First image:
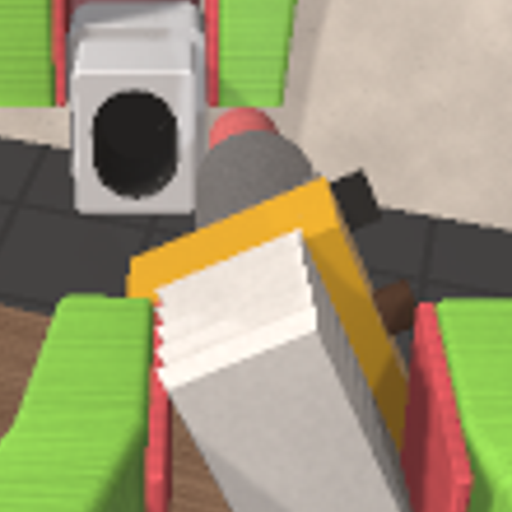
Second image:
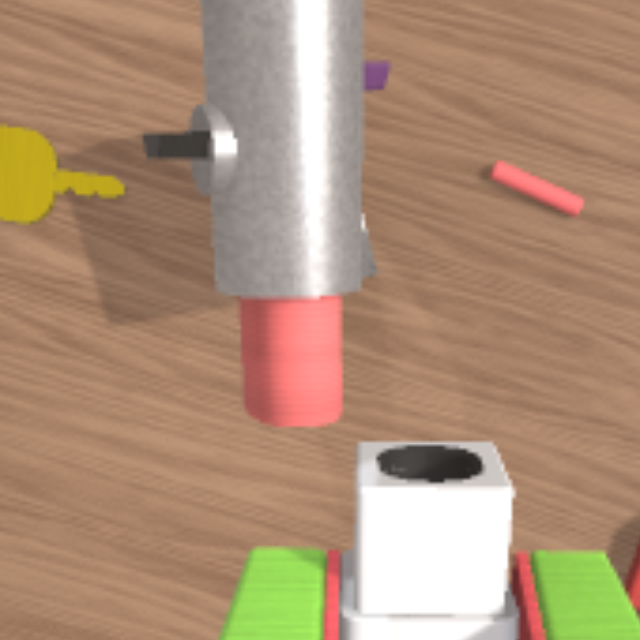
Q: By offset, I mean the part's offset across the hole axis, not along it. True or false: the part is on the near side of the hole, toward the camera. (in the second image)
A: True
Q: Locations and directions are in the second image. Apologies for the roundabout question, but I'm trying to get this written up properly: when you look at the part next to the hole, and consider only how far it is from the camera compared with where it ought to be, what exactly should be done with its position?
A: Move it farther from the camera
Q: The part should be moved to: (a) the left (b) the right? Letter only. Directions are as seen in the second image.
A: b
